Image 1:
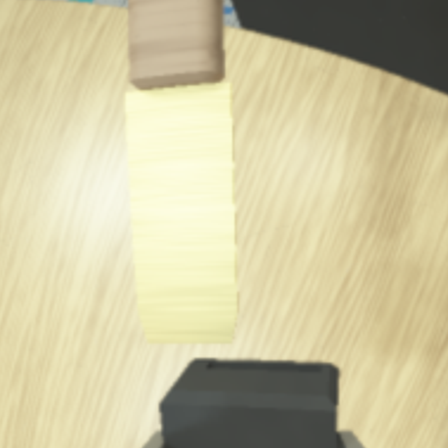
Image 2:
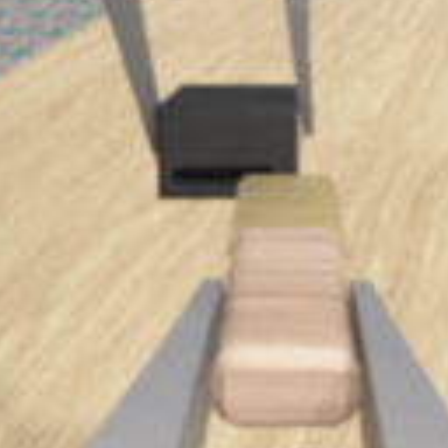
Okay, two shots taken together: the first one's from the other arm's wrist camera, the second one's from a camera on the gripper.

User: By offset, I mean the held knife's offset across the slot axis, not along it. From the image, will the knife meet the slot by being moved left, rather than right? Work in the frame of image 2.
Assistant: Yes

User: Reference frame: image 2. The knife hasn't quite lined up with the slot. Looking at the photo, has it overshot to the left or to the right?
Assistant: It has overshot to the right.

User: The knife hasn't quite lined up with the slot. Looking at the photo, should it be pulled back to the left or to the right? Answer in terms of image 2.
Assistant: It should be pulled back to the left.

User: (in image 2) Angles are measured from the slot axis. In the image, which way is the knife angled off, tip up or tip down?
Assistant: Tip up

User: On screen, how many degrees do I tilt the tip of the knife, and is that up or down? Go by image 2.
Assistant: 2°, down

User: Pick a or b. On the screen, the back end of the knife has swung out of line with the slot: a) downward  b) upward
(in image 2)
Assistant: a
